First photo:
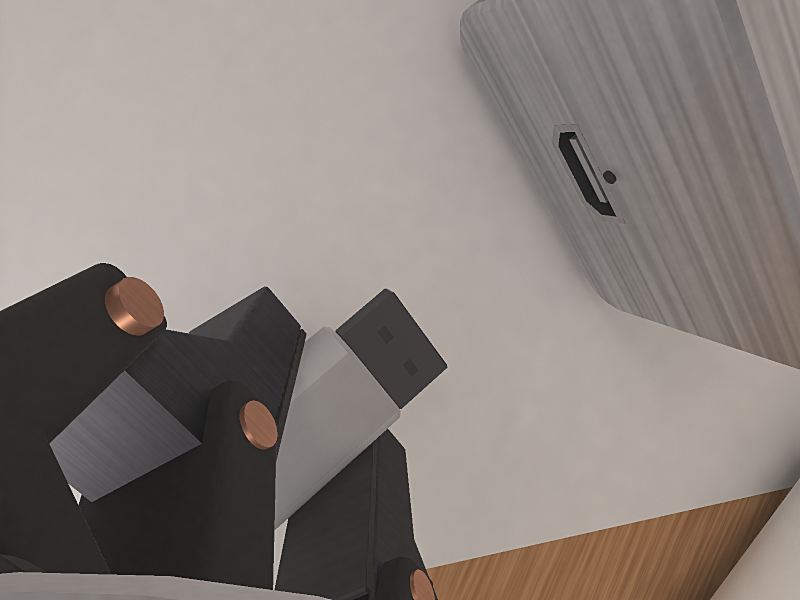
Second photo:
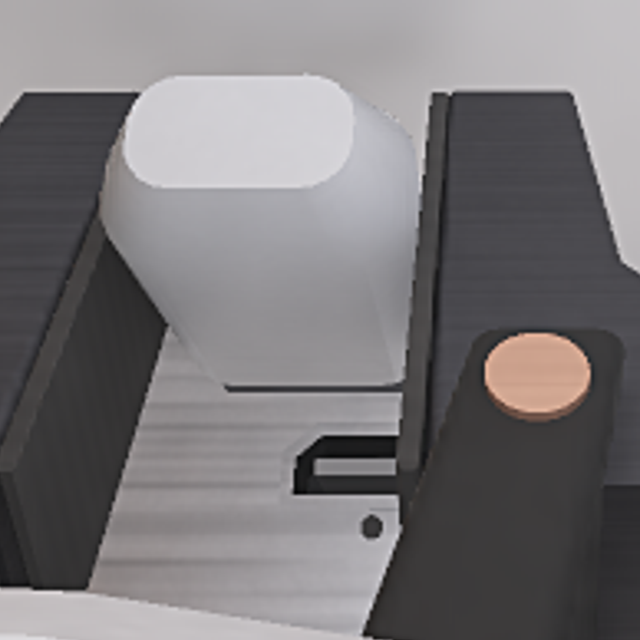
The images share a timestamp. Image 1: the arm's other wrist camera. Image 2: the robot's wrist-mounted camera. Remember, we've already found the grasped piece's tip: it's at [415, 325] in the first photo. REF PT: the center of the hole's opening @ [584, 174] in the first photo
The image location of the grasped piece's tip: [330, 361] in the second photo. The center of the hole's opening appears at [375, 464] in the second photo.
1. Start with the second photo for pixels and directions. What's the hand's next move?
It's lined up and straight, so push it straight in.
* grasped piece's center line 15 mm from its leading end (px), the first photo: [331, 399]
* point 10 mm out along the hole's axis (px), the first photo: [536, 217]
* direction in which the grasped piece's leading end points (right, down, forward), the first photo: [0.75, -0.64, 0.17]
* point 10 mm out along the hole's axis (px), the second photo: [364, 438]
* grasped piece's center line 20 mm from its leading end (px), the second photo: [291, 260]
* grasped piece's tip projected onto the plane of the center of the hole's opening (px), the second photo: [373, 468]
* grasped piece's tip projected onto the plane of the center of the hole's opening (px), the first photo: [586, 175]
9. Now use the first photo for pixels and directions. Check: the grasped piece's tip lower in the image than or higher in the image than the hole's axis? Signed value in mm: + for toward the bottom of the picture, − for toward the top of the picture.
0.2
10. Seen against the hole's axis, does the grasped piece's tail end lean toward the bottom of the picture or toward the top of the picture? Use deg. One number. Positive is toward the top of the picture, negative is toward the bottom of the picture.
0.2
